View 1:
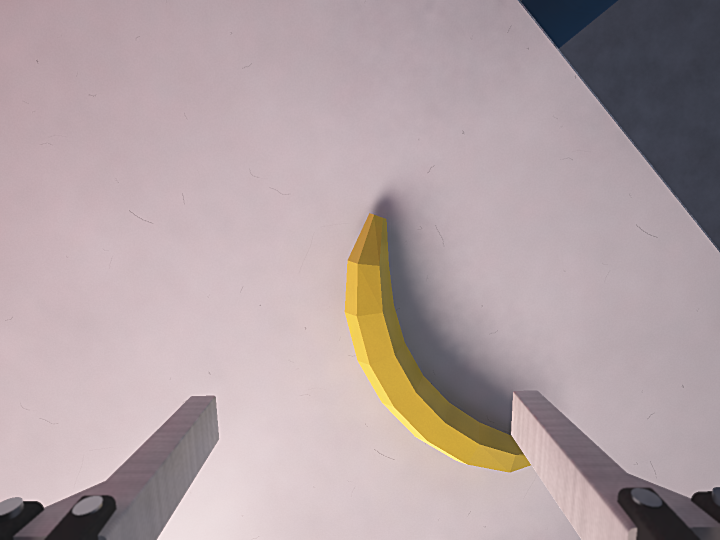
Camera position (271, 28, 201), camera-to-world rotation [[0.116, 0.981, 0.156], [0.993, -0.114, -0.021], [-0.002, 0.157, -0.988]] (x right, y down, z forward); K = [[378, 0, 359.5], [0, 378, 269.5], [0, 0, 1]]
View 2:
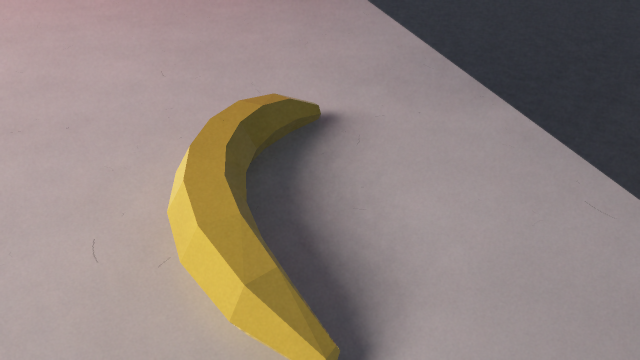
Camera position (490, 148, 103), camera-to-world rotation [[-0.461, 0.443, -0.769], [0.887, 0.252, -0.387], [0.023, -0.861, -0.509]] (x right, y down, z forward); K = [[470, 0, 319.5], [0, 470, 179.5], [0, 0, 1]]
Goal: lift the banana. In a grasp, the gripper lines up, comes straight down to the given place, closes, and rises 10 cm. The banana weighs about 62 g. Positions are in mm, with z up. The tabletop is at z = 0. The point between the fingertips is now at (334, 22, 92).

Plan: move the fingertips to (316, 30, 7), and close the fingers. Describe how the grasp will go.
It's held firmly, and lifts cleanly.

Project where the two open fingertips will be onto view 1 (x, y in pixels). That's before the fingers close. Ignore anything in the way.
(286, 297) and (461, 294)

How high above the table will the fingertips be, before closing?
7 mm

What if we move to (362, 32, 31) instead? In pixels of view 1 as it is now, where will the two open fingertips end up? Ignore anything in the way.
(294, 401) and (485, 398)

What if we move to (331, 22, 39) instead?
(260, 347) and (465, 344)

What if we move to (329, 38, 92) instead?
(266, 397) and (564, 393)

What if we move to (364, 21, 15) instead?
(280, 391) and (455, 388)

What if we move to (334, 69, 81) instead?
(365, 385) and (636, 381)

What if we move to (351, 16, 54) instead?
(245, 406) and (464, 402)

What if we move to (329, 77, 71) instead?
(387, 355) and (641, 351)

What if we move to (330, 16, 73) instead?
(217, 378) and (472, 374)
